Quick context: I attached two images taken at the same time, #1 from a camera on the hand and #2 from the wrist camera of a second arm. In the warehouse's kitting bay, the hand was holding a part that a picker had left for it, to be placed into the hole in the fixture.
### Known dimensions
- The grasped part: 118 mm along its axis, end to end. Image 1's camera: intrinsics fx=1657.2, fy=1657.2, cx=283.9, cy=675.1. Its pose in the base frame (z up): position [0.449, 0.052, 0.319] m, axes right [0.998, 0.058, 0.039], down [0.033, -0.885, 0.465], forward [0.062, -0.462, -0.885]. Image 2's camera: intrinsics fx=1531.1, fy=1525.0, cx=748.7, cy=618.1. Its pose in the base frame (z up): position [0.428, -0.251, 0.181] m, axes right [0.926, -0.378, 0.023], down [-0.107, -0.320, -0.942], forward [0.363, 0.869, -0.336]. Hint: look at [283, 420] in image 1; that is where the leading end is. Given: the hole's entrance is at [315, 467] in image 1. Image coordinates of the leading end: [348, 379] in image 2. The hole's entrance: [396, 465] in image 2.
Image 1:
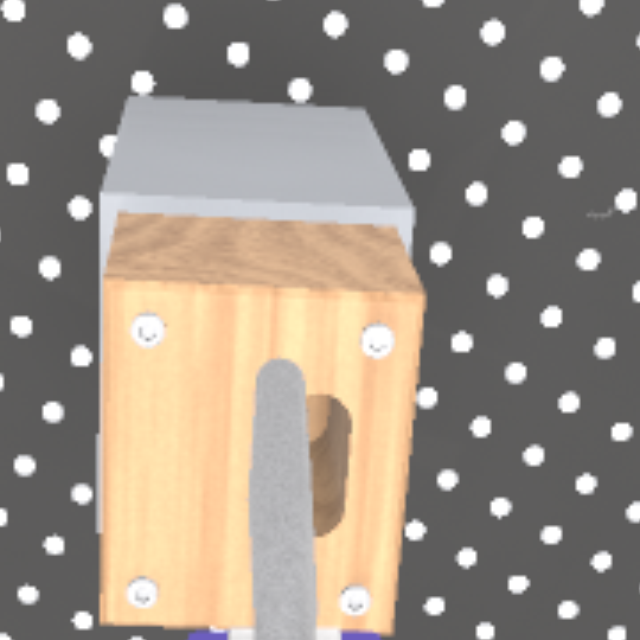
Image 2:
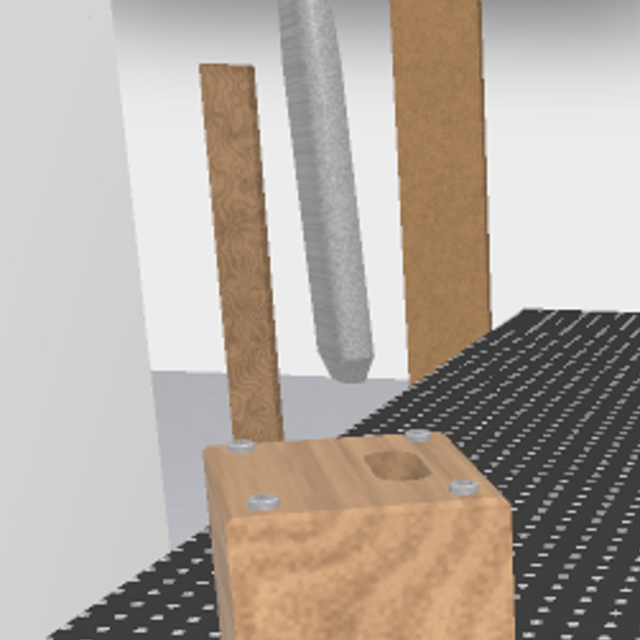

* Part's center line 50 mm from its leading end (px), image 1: [283, 569]
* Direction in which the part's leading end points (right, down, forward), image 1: [0.00, -0.40, 0.91]
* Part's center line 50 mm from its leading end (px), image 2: [307, 34]
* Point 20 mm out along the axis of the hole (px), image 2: [389, 333]
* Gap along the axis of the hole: 11.6 mm
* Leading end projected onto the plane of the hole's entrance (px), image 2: [353, 453]
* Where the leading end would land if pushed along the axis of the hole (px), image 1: [279, 389]

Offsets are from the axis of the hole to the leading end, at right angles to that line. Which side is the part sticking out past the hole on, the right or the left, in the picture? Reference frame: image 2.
left

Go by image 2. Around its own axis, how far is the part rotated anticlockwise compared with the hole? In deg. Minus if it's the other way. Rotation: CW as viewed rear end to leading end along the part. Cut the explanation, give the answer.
7.3

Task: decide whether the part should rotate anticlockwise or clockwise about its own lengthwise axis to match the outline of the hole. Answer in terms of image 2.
Clockwise

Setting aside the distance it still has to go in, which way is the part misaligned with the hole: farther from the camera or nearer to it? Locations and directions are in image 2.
Farther

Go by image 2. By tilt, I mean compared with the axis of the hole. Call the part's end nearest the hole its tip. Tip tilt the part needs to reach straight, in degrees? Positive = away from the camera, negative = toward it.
+3.3°

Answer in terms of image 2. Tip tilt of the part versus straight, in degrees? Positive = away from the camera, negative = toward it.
-3.3°

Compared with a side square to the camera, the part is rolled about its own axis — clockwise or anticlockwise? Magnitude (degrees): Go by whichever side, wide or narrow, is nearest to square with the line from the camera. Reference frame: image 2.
Anticlockwise, 14.5 deg

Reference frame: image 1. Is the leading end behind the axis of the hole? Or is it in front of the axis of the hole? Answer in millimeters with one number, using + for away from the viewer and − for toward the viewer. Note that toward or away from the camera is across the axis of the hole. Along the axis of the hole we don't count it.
-10.7
